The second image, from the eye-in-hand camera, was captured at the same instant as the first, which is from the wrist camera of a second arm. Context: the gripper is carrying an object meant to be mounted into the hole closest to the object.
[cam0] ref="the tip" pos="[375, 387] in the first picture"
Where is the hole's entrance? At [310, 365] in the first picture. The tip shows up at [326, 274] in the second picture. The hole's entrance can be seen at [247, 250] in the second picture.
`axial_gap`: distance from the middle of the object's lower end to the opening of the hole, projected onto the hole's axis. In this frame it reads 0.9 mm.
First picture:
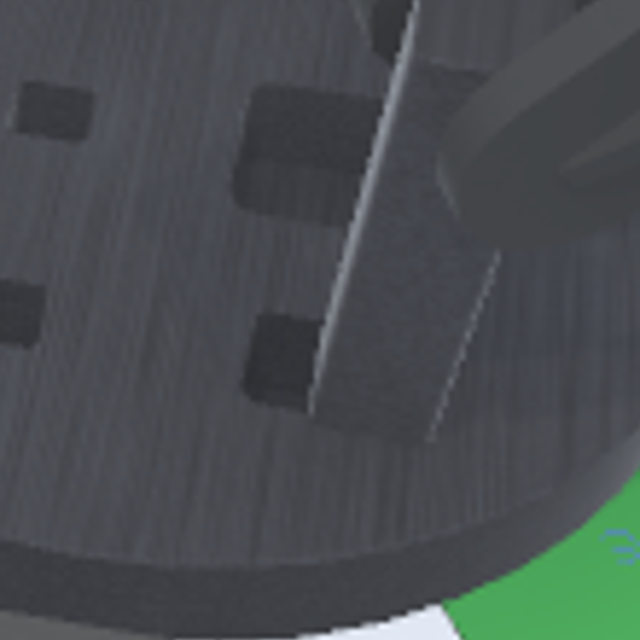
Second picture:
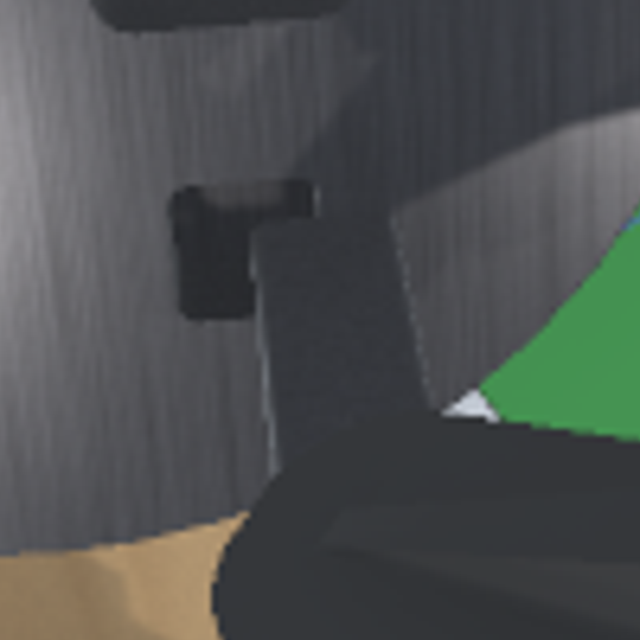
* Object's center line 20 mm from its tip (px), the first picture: [418, 255]
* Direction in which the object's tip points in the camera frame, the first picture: [0.00, 0.55, 0.83]
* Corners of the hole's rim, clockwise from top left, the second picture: [164, 188], [318, 175], [328, 311], [177, 323]
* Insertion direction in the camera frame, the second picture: [0.02, -0.36, 0.93]
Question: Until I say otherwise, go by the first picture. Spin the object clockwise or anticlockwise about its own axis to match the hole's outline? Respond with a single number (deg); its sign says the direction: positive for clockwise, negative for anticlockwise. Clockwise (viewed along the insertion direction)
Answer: -1
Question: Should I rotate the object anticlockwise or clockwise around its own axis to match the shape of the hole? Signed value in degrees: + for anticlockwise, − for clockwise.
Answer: +1
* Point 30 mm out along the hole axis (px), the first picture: [370, 126]
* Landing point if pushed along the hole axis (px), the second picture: [325, 269]
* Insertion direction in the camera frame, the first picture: [-0.03, 0.65, 0.76]
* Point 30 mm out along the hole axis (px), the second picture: [266, 454]
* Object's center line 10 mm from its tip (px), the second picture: [337, 350]
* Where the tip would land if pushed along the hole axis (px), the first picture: [373, 394]
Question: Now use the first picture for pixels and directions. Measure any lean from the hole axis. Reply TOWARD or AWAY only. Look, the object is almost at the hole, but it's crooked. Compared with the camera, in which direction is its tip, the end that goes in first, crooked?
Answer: AWAY
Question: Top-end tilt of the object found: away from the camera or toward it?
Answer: The top end is tilted 7° toward the camera.
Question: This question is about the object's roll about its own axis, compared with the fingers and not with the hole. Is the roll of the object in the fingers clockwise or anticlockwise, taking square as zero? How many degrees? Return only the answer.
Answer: 27 degrees clockwise
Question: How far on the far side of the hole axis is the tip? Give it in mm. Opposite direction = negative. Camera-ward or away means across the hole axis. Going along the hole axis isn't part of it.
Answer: -1.6
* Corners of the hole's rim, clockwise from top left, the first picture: [253, 309], [380, 331], [370, 424], [239, 400]
